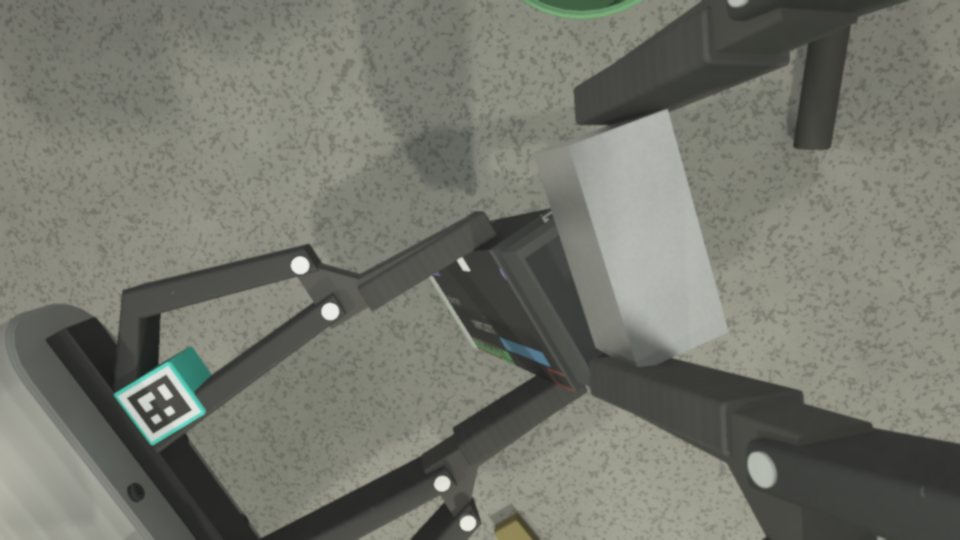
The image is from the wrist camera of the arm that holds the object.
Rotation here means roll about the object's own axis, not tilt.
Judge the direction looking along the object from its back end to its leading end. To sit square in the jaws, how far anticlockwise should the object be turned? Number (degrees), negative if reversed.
-18
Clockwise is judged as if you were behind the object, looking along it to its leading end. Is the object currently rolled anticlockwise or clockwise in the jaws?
Anticlockwise
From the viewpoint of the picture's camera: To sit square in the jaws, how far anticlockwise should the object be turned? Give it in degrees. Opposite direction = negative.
-18
